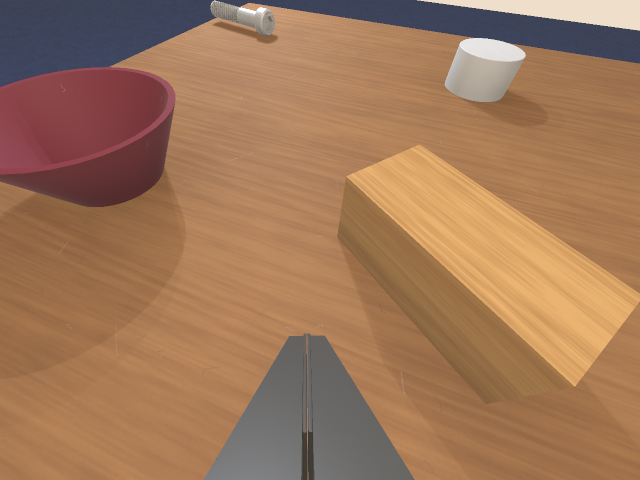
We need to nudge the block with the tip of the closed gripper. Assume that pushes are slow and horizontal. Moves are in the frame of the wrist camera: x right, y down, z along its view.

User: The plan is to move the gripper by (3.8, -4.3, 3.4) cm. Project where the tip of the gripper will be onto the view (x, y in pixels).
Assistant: (393, 228)

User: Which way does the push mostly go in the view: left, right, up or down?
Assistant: up

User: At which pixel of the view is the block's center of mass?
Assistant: (448, 258)

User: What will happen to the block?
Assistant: It slides, and turns clockwise by about 20° (seen from above).
